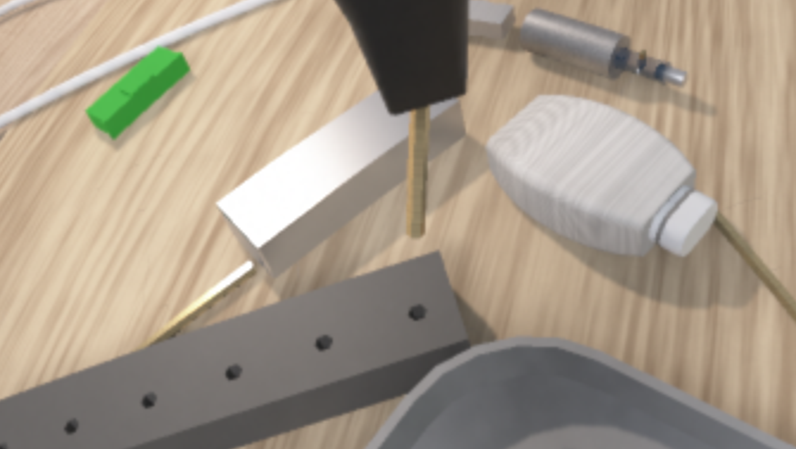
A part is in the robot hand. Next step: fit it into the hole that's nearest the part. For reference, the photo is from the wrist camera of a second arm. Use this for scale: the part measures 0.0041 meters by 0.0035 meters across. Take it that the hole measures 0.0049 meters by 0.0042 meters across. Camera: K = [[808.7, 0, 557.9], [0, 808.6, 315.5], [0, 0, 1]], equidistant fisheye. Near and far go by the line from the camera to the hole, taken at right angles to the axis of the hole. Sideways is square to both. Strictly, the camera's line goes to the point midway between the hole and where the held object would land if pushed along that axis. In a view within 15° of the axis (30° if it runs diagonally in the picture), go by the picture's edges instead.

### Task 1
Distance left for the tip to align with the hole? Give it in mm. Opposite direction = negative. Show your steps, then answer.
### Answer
Tip at (415, 234), hole at (417, 312)
Gap along the axis ≈ 23.1 mm
Pushed straight in, it lands at (435, 295)
Its miss has a component of 22.5 px right
Scale that way ≈ 4.21 px/mm
Offset = 22.5 / 4.21 = 5.3 mm
=> 5.3

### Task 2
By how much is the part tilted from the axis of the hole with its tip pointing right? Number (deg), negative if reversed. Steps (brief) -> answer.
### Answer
Tip at (415, 234)
20 mm back along its center line: (418, 152)
If it were straight, that would be at (395, 171)
The difference has a component of 28.1 px right
At about 5.01 px/mm, that's 28.1 / 5.01 = 5.6 mm
Its upper end leans asin(5.6 / 20) = 16° that way, so its tip points left
=> -16

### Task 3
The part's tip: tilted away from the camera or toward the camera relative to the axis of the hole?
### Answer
toward

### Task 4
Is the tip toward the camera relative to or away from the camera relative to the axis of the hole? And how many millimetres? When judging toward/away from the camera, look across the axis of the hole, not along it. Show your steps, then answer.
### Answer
Tip at (415, 234), hole at (417, 312)
Gap along the axis ≈ 23.1 mm
Pushed straight in, it lands at (435, 295)
Its miss has a component of 9.9 px away from the camera
Scale that way ≈ 3.4 px/mm
Offset = 9.9 / 3.4 = 2.9 mm
=> 2.9 mm away

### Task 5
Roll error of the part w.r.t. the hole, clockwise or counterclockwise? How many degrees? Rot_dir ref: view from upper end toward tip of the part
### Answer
Unclear from this view: somewhere between 17° clockwise and 23° counterclockwise. I'd look again from closer, or from another side.

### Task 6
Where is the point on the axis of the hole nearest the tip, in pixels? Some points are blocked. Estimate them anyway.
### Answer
(395, 252)
